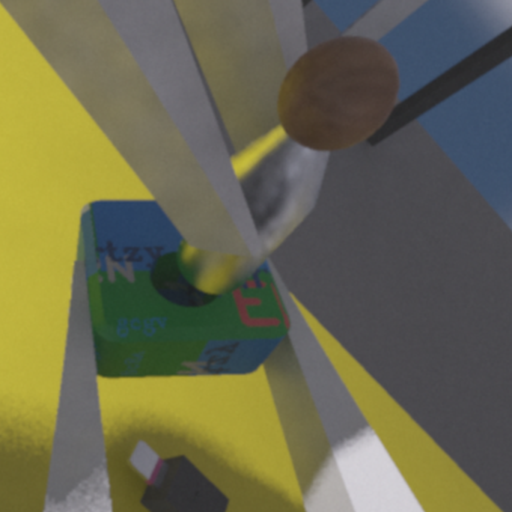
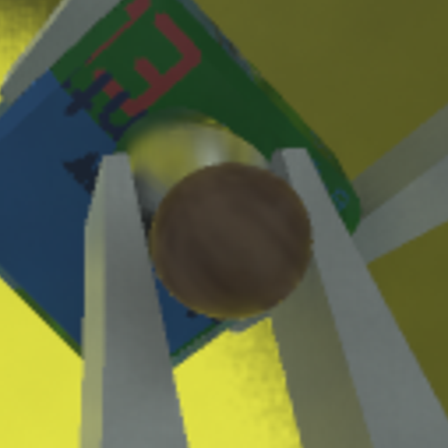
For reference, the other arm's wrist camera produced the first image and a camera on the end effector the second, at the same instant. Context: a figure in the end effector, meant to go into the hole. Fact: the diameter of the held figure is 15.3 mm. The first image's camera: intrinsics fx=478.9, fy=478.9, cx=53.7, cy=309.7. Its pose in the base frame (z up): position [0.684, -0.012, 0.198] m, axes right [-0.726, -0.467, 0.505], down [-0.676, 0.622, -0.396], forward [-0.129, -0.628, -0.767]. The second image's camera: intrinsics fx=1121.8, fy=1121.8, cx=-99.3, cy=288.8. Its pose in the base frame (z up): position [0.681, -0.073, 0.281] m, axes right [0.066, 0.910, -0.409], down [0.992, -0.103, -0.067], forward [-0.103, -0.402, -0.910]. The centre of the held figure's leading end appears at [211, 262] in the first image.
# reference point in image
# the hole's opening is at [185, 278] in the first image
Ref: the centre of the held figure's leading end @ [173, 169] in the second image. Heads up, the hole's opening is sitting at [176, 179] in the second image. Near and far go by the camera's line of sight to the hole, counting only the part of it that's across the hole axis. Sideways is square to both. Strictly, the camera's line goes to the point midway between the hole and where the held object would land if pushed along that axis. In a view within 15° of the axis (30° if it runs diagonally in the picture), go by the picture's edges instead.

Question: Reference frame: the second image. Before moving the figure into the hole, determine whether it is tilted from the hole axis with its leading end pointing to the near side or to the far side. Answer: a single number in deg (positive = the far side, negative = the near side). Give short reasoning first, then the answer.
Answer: Leading end at [173, 169]
30 mm back along its center line: [209, 215]
If it were straight, that would be at [180, 258]
The difference has a component of 38.7 px to the near side
At about 9.49 px/mm, that's 38.7 / 9.49 = 4.1 mm
Its back end leans asin(4.1 / 30) = 8° that way, so its leading end points to the far side
Final answer: 8
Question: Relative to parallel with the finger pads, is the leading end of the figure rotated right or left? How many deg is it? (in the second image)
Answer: right, 9°
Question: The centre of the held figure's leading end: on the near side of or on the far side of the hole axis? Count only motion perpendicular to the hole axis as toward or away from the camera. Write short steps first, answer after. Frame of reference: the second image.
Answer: The second image: leading end at [173, 169], hole at [176, 179]
The first image: leading end at [211, 262], hole at [185, 278]
Let g be the gap along the axis, d the offset away from the second image's camera, and s the offset to the right in the second image
s ≈ -0.2 mm
In the second image it looks -1.3 mm out along the axis: 0.3 g + 0.95 d = -1.3
In the first image it looks 4.8 mm out along the axis: 0.67 g + 0.1 d - 0.74 s = 4.8
Solving: g = 7.5 mm, d = -3.7 mm
Final answer: near side
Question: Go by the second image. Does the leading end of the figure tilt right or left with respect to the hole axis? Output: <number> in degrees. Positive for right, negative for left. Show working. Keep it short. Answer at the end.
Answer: Leading end at [173, 169]
30 mm back along its center line: [209, 215]
If it were straight, that would be at [180, 258]
The difference has a component of 32.5 px right
At about 10.48 px/mm, that's 32.5 / 10.48 = 3.1 mm
Its back end leans asin(3.1 / 30) = 6° that way, so its leading end points left
Final answer: -6
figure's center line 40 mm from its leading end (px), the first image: [325, 108]
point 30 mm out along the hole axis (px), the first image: [230, 169]
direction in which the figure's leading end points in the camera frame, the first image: [-0.09, 0.43, 0.90]
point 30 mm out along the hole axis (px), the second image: [183, 264]
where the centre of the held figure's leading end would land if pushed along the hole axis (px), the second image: [171, 152]
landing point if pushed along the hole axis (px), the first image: [201, 284]
